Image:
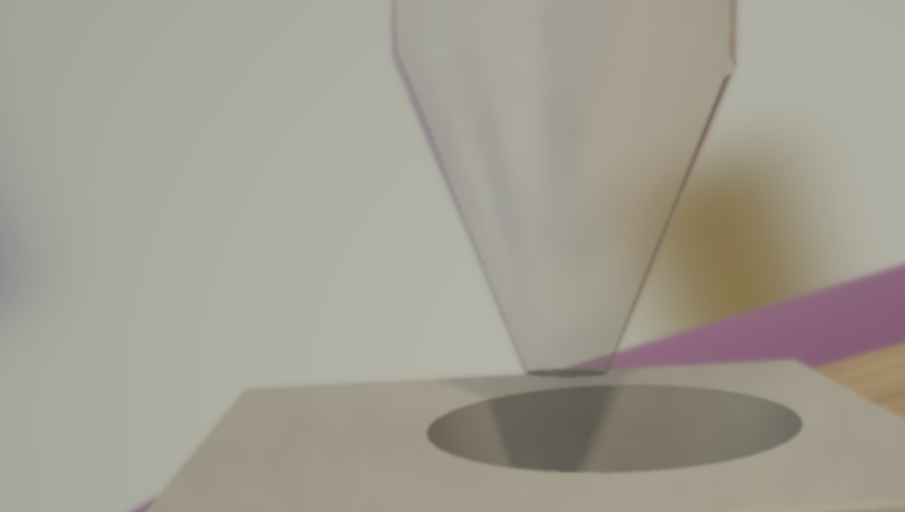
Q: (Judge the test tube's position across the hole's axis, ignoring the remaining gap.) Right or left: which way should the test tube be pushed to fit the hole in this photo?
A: It should be pushed to the right.

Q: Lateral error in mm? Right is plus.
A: -3 mm

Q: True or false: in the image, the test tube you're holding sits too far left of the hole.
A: True

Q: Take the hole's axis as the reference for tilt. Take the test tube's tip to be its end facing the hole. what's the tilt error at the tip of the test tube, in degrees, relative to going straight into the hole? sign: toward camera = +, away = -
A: +5.1°

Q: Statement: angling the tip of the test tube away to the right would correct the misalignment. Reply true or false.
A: true

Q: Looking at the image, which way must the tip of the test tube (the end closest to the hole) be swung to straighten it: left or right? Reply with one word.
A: right

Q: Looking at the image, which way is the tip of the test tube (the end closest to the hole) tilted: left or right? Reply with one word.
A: left
